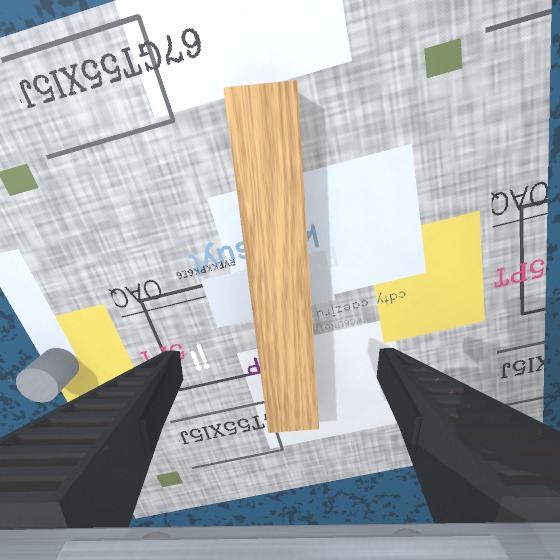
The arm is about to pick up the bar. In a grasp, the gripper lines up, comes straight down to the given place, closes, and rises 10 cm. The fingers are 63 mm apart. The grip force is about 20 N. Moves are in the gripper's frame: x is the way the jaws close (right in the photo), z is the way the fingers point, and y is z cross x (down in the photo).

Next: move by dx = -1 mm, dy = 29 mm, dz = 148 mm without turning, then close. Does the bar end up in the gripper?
Yes.

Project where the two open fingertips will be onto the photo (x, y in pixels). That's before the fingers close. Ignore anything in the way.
(237, 284) and (318, 283)
